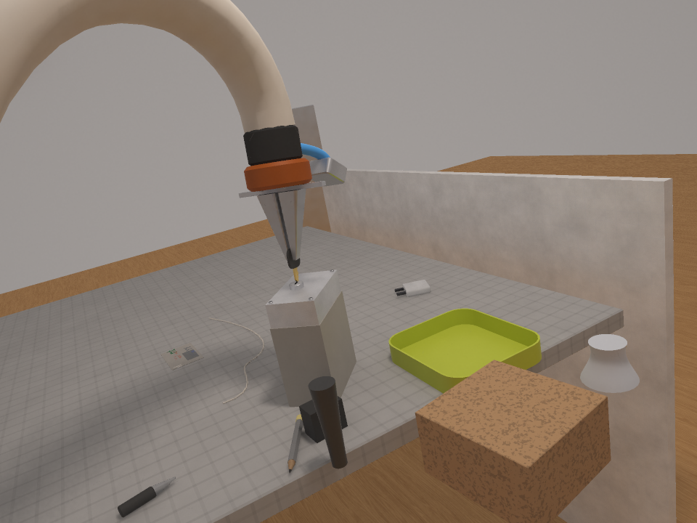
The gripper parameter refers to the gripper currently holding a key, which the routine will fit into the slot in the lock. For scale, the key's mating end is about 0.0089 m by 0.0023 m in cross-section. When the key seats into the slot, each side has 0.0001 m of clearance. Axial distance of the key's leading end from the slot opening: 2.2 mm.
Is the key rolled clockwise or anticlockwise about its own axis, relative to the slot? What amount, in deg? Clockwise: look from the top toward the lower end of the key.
Unclear from this view: somewhere between 26.0° clockwise and 41.0° anticlockwise. I'd look again from closer, or from another side.

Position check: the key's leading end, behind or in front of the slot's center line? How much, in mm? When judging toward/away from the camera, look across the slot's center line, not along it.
Can't tell exactly from this view: somewhere between 9 mm in front and 9 mm behind. A closer look or another angle would help.

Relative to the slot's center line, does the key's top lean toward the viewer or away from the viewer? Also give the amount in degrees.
Can't tell exactly from this view: probably between 22.0° toward and 14.0° away. A closer look or another angle would help.

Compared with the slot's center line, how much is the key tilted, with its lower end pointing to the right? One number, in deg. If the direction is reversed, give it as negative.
-2.8
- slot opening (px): (296, 283)
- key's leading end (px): (297, 281)
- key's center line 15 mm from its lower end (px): (295, 270)
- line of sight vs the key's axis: 78.3°
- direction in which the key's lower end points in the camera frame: [0.15, 0.97, 0.18]
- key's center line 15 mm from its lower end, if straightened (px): (295, 270)
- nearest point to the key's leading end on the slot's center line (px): (295, 281)
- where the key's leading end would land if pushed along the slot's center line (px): (297, 282)
